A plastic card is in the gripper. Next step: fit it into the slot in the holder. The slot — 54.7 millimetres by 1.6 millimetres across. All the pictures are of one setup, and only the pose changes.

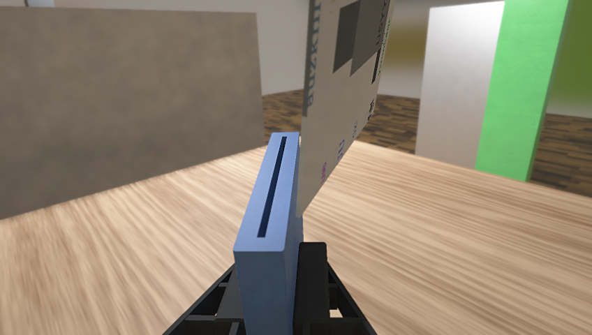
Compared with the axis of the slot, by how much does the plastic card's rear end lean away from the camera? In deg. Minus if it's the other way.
-10
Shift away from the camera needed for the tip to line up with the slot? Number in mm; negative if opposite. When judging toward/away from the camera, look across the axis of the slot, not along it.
-1.0
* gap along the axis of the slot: 4.4 mm

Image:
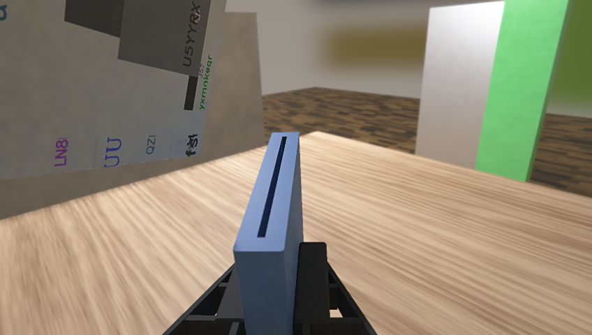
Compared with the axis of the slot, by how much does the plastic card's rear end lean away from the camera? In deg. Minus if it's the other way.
9
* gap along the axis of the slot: 8.9 mm

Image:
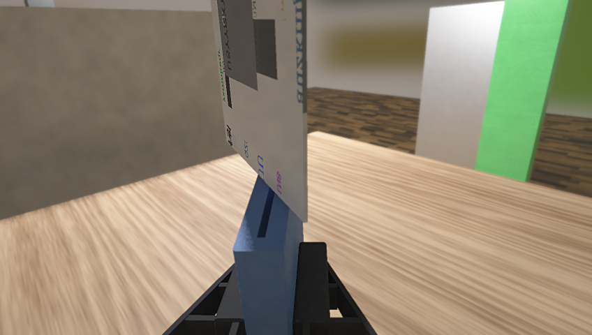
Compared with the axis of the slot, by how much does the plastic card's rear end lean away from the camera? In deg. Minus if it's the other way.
1
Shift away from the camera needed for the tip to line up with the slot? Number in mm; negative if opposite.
-0.8
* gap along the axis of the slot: 0.3 mm

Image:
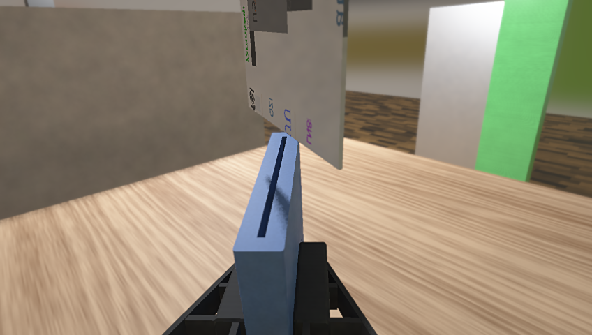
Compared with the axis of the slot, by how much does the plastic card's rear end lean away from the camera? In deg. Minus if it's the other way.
2
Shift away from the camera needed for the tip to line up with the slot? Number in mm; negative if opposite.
0.4
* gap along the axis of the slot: 12.0 mm
